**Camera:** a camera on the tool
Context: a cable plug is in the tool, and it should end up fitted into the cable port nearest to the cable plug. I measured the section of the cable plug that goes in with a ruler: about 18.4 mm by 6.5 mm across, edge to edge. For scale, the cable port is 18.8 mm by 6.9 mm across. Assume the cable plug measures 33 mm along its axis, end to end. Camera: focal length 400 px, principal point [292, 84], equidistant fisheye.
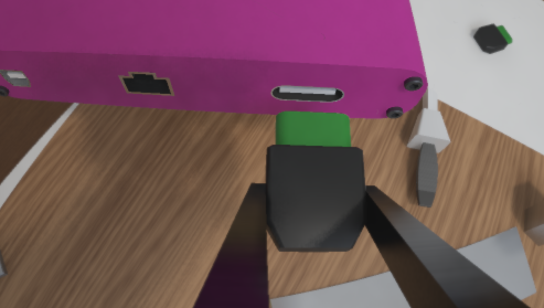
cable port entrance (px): [307, 94]
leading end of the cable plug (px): [312, 117]
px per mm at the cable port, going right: 3.8
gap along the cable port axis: 8.2 mm
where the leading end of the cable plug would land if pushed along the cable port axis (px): [312, 89]
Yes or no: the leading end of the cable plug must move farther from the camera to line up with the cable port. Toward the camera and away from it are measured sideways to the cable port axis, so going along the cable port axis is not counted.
yes
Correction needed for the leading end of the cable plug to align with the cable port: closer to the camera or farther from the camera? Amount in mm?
farther, 2.5 mm
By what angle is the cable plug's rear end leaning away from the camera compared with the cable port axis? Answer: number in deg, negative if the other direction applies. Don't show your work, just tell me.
0
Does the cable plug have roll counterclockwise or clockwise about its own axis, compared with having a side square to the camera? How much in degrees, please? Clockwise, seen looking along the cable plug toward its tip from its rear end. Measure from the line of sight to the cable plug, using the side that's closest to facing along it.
clockwise, 8 degrees
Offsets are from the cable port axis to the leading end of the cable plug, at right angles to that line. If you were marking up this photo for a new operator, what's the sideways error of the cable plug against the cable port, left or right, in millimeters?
Right, 1.1 mm
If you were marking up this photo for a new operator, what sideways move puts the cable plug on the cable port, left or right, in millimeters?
Left, 1.1 mm
